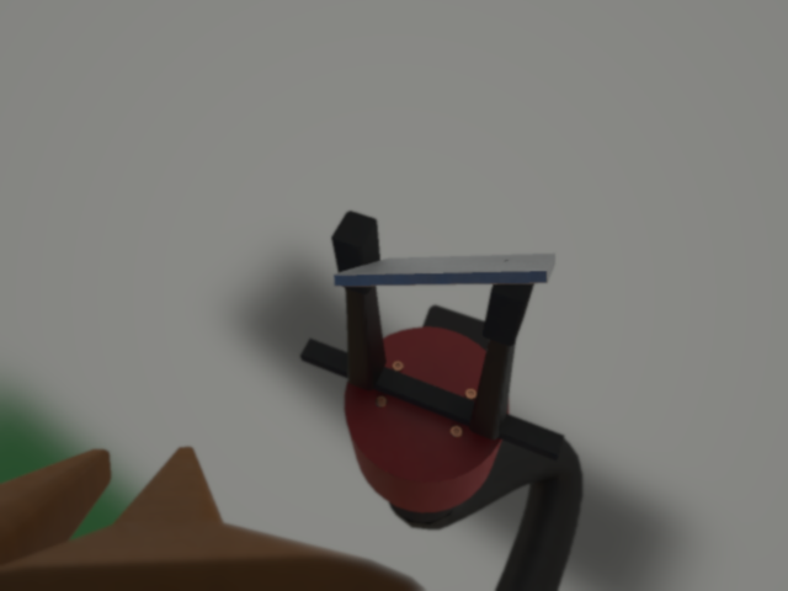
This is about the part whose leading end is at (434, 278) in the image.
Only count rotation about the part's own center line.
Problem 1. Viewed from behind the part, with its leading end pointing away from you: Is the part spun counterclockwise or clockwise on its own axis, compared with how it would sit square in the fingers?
clockwise
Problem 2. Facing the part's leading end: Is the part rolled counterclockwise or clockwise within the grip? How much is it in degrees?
counterclockwise, 20°
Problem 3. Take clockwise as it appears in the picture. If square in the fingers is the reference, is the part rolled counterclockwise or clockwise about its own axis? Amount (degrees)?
counterclockwise, 20°
